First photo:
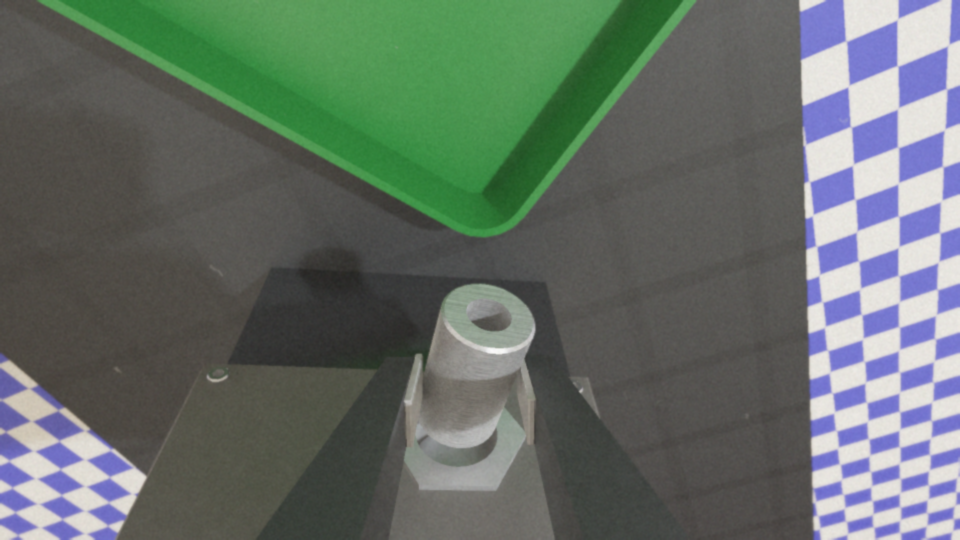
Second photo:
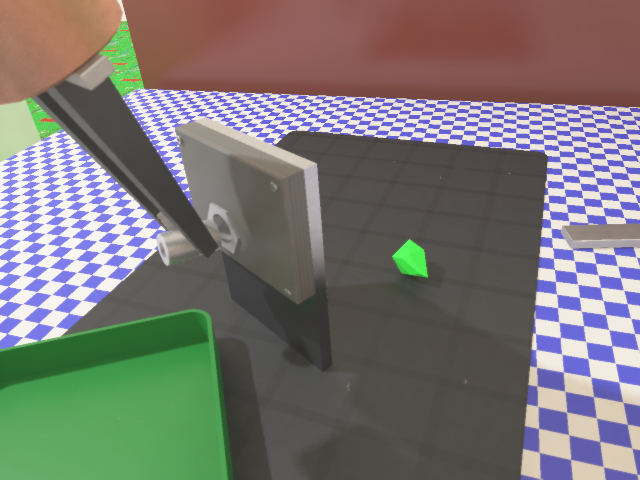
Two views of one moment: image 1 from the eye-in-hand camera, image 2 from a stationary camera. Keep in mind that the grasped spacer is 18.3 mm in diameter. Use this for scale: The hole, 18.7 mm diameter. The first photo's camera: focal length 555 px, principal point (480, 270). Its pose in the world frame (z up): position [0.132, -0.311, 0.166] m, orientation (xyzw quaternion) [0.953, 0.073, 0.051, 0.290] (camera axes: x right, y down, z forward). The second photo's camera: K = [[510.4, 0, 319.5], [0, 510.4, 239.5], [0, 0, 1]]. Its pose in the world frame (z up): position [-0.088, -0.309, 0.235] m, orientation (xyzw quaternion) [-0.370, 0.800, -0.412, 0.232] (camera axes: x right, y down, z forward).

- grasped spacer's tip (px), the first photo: (456, 411)
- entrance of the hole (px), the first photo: (456, 431)
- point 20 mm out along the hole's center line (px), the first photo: (464, 367)
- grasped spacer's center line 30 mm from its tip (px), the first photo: (488, 316)
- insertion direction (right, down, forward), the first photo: [-0.10, 0.83, 0.55]
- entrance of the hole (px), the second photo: (221, 228)
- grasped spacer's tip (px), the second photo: (214, 234)
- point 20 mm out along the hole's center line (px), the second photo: (191, 243)
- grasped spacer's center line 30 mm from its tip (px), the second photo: (163, 250)
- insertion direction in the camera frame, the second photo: [0.74, -0.41, 0.53]
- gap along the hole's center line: 5.5 mm
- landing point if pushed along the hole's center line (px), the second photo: (222, 230)
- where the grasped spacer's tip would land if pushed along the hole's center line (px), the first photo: (455, 428)
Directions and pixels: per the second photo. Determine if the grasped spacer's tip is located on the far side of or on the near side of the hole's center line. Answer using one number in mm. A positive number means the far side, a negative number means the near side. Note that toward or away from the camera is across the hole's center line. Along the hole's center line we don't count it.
0.2
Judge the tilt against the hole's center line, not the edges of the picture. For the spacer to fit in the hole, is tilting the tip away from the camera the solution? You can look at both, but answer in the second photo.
Yes
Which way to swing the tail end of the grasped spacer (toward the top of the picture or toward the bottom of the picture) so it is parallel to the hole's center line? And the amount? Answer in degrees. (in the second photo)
down, 8 degrees
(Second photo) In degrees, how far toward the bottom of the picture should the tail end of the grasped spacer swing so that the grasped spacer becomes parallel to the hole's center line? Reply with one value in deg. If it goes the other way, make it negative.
8
